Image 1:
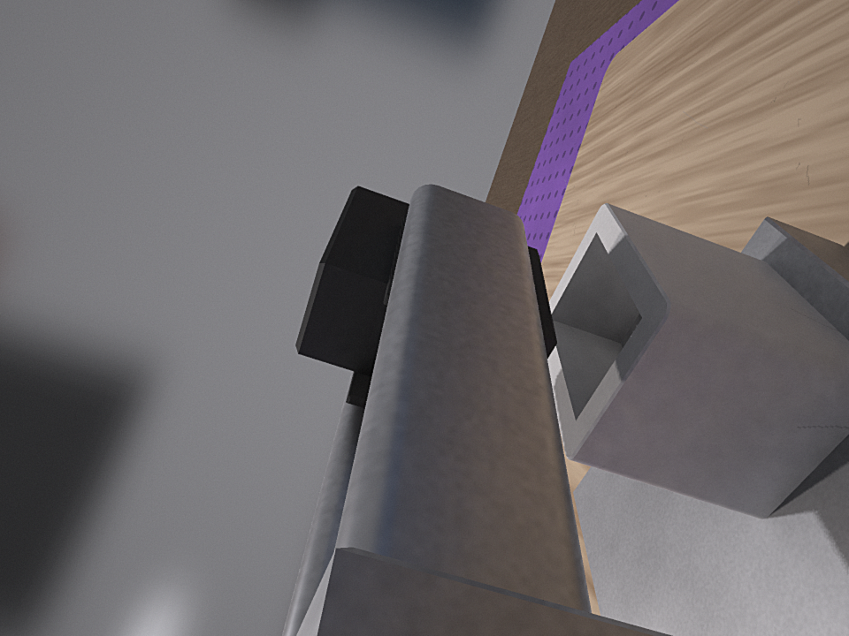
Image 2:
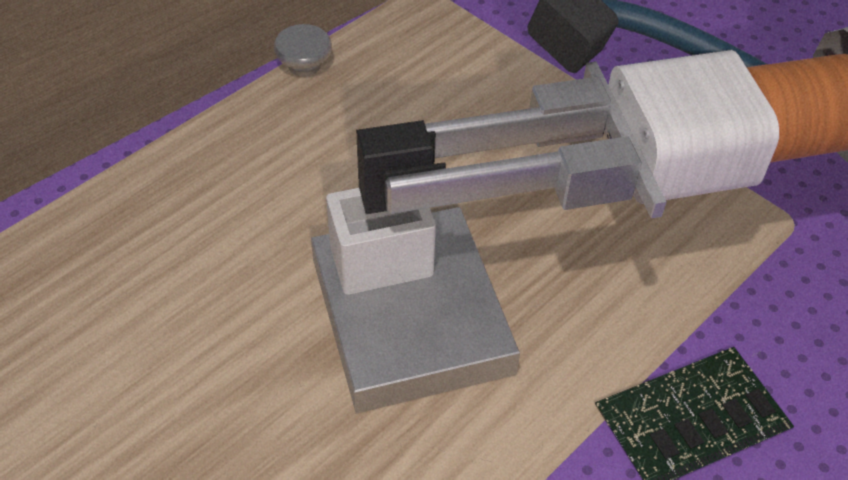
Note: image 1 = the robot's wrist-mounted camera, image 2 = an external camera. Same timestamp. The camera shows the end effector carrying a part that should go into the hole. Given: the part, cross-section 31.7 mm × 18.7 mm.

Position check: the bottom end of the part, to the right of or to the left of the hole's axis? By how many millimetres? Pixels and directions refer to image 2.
6.9 mm right

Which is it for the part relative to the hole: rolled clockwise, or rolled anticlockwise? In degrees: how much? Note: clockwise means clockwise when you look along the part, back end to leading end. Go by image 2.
3 degrees clockwise

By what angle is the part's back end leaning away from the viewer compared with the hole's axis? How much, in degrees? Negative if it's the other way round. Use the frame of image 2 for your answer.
0

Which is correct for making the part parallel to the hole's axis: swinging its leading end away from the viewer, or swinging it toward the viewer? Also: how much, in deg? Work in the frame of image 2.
0 degrees

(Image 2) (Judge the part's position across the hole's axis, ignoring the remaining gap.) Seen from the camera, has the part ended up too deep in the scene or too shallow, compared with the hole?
Too shallow

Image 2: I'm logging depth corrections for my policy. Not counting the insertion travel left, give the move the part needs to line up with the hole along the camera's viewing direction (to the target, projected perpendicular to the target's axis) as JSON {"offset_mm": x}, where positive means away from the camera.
{"offset_mm": 1.7}
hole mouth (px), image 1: (587, 318)
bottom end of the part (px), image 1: (527, 329)
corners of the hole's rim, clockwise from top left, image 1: (596, 232), (642, 318), (575, 421), (548, 318)
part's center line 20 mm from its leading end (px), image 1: (429, 296)
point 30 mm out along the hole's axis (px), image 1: (446, 270)
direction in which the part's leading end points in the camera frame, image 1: [0.94, 0.31, 0.12]
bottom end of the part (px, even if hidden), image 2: (394, 196)
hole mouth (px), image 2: (380, 210)
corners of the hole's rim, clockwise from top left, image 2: (339, 200), (409, 185), (422, 220), (350, 235)
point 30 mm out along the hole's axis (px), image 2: (379, 168)
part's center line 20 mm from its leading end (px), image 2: (394, 168)
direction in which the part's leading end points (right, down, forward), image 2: [-0.02, 0.63, 0.77]
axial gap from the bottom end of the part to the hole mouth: 12.0 mm
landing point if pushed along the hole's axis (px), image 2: (394, 212)
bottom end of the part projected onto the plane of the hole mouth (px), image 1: (584, 349)
